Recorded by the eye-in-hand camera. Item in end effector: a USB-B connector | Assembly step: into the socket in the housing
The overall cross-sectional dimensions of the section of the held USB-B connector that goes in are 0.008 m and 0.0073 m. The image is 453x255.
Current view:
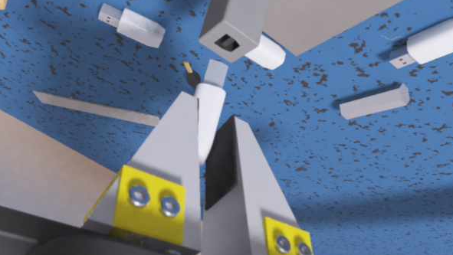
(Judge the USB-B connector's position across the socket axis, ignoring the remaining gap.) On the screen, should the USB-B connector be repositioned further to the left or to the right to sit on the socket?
It should be repositioned further to the right.
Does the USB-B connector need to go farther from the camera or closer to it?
Closer to the camera, by 5 mm.
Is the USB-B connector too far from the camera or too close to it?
Too far from the camera, by 5 mm.
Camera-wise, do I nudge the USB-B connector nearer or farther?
nearer
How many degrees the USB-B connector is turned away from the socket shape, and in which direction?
28° counterclockwise
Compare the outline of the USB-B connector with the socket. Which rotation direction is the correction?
Clockwise
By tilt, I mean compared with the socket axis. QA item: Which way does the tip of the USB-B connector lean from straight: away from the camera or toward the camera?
The tip leans 2° toward the camera.
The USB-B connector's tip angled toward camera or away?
toward
